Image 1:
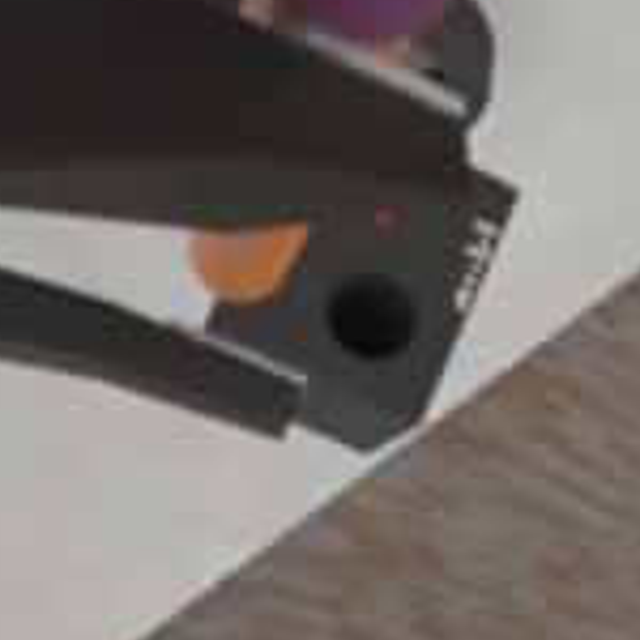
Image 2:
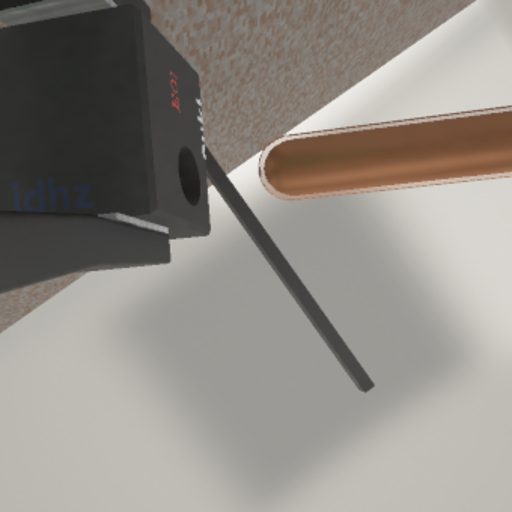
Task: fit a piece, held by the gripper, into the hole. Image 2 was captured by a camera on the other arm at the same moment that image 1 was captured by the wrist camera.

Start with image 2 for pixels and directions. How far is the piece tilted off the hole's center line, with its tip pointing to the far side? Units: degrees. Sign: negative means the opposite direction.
0.0
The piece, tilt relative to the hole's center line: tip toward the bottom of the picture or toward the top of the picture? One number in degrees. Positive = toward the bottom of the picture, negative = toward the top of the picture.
0.0
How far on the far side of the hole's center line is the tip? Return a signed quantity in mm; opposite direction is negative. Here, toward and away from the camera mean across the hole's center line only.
-15
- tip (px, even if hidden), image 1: [234, 263]
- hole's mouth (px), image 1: [371, 316]
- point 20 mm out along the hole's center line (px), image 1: [400, 285]
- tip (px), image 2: [259, 172]
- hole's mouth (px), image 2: [189, 176]
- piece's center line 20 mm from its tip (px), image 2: [404, 154]
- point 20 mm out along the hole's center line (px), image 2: [305, 162]
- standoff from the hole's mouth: 16 mm
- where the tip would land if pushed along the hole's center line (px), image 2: [154, 184]
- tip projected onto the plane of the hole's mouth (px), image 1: [224, 290]
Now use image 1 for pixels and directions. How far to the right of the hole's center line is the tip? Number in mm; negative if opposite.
-15
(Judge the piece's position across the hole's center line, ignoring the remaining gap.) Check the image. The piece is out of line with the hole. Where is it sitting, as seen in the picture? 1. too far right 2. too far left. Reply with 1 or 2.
2
